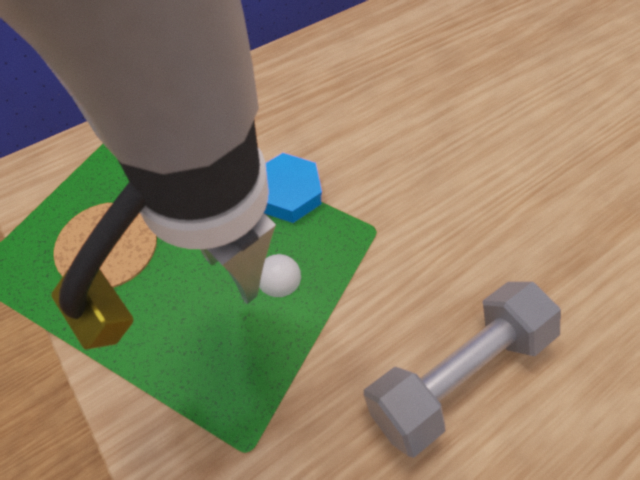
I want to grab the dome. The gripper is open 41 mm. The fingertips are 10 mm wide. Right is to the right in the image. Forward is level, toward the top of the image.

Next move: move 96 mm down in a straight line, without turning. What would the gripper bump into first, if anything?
The table
